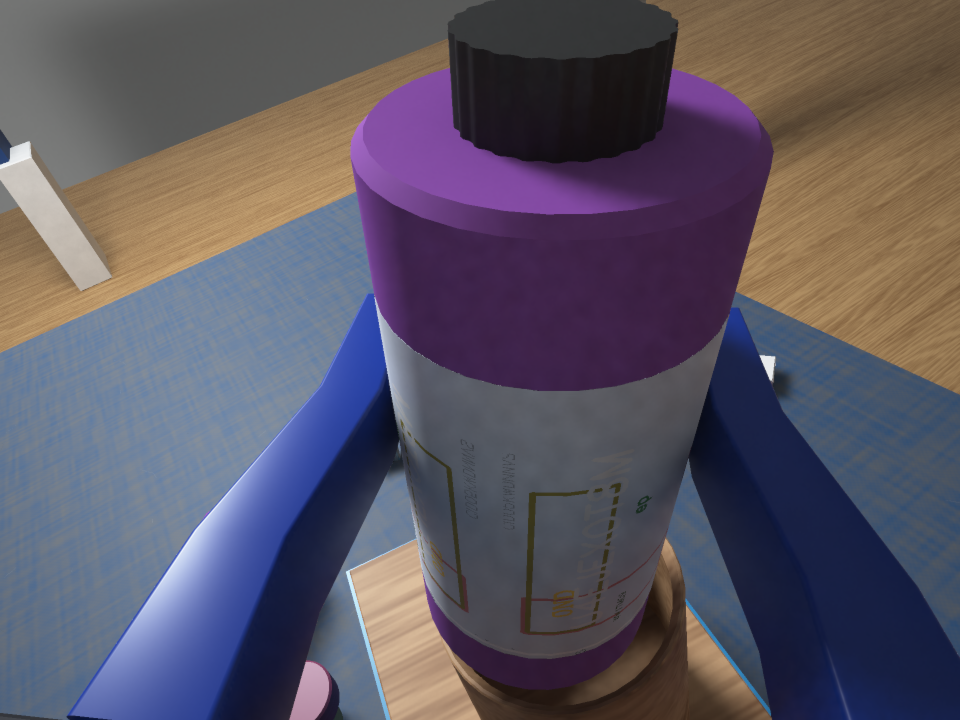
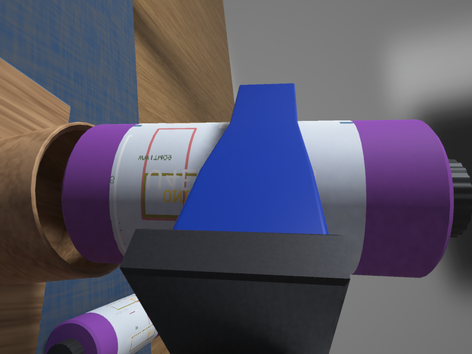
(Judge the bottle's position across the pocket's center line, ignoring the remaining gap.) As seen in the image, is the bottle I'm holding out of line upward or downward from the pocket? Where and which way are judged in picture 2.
upward

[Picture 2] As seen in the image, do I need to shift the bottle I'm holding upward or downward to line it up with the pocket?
downward

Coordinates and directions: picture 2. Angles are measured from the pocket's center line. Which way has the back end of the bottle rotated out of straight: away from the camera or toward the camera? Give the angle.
Away from the camera, 6°

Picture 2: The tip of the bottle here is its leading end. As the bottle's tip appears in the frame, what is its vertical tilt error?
Tip tilted up

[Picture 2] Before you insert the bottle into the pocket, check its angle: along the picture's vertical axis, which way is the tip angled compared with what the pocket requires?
Up

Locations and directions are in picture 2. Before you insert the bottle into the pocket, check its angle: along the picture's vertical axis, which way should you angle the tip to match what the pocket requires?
Down

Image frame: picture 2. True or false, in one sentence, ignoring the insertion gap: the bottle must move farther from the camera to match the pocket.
True, it must move farther from the camera.

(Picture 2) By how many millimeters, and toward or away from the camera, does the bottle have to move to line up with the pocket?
4.9 mm away from the camera.
